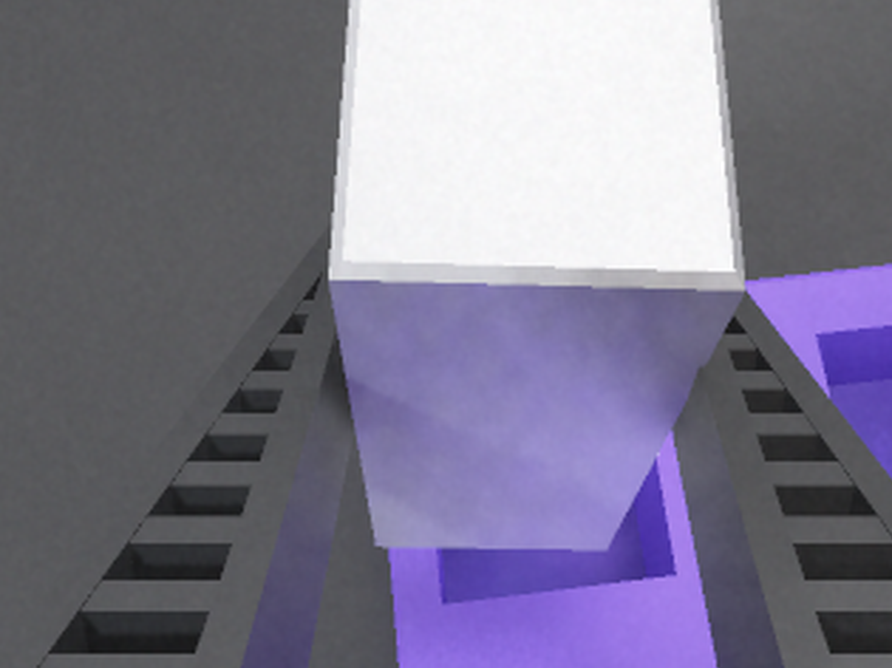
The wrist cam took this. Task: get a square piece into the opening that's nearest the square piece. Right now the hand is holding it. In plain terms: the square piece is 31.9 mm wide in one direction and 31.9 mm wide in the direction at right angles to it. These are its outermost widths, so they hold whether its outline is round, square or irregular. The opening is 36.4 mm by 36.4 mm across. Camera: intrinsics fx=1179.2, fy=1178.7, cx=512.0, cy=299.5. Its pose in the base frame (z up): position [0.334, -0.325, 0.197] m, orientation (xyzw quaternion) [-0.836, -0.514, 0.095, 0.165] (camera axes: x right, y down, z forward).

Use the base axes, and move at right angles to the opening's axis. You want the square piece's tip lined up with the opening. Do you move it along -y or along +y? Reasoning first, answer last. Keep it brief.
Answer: Move right ≈ 8.1 mm, along [0.45, 0.89, 0.00]
Move down in the image ≈ 0.6 mm, along [0.89, -0.45, 0.00]
y: 8.1 × 0.89 + 0.6 × -0.45 = 6.9 mm
=> +y

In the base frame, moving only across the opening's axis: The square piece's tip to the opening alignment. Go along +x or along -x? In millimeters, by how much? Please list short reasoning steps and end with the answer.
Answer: Move right ≈ 8.1 mm, along [0.45, 0.89, 0.00]
Move down in the image ≈ 0.6 mm, along [0.89, -0.45, 0.00]
x: 8.1 × 0.45 + 0.6 × 0.89 = 4.2 mm
=> 4.2 mm +x

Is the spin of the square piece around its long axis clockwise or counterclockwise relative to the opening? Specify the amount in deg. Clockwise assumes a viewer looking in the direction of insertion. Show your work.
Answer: Across its leading end, its midline runs from (389, 439) to (594, 443)
Matched to the opening, that would run from (389, 451) to (593, 431)
So it's rolled about 7° clockwise
=> 7 degrees clockwise

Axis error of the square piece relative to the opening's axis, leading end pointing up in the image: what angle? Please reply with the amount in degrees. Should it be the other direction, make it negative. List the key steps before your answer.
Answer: Leading end at (492, 441)
50 mm back along its center line: (513, 288)
If it were straight, that would be at (490, 317)
The difference has a component of 29.5 px up in the image
At about 8.72 px/mm, that's 29.5 / 8.72 = 3.4 mm
Its upper end leans asin(3.4 / 50) = 4° that way, so its leading end points down in the image
=> -4

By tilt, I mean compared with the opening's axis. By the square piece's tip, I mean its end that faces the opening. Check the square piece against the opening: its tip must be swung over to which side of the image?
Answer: Right

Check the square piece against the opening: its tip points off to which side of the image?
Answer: Left

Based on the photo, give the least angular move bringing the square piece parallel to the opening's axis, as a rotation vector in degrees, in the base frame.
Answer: [4, 2, 0]

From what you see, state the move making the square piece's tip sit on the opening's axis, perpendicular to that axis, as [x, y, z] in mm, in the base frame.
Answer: [4.2, 7.0, 0.0]

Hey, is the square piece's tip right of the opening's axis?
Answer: no

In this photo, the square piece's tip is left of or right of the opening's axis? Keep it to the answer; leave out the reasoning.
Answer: left

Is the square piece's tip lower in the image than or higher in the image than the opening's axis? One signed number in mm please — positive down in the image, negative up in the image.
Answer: -0.6

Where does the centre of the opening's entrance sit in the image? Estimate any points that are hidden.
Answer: (544, 474)

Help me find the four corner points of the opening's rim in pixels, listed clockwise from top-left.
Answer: (419, 379), (638, 354), (676, 575), (441, 604)

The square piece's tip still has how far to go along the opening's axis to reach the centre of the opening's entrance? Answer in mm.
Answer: Can't tell exactly from nearly end-on: about 12 to 32 mm. A side view would help.

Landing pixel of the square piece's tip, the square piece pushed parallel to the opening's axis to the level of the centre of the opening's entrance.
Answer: (492, 470)
